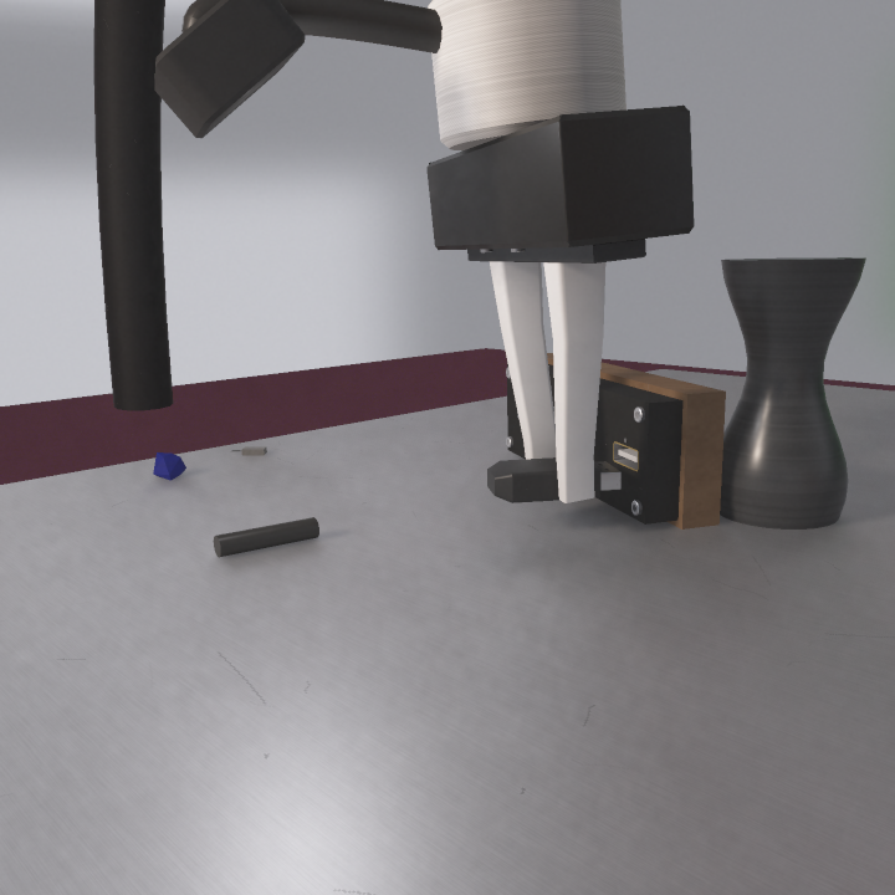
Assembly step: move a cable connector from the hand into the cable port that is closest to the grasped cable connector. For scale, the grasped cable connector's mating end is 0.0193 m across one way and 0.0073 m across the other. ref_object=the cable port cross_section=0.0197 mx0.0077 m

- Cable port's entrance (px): (625,456)
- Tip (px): (613,475)
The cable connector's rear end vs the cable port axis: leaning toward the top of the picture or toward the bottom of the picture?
Up
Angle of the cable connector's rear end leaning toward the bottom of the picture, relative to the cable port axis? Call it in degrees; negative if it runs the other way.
-2
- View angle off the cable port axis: 62 degrees
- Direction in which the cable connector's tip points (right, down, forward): [0.99, -0.05, 0.14]
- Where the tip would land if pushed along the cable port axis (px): (632,473)
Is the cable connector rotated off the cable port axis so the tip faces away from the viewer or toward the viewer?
Toward
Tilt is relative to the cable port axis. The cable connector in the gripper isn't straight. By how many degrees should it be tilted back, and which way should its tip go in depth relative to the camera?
9°, tip away from the camera
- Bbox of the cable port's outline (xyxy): [613, 442, 638, 470]
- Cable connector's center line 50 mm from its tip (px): (492,482)
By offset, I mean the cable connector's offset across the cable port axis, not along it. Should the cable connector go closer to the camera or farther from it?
Farther
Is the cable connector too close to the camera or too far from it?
Too close
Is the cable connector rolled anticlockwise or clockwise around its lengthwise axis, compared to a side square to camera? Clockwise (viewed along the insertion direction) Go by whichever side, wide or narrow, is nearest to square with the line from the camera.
Clockwise
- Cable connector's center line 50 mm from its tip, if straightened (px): (498,486)
